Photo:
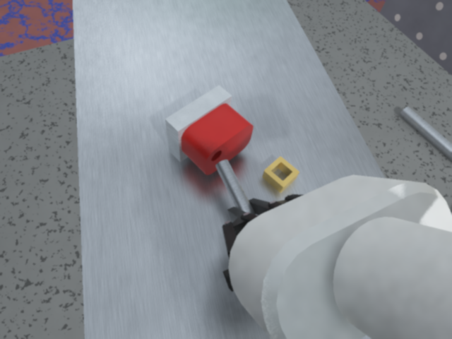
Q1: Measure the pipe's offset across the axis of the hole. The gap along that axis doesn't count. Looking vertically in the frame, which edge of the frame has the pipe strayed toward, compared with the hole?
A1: The bottom edge
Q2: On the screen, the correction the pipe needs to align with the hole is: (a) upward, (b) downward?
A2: (a) upward
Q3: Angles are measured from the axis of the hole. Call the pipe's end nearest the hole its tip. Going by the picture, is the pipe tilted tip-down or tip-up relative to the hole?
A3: tip-up
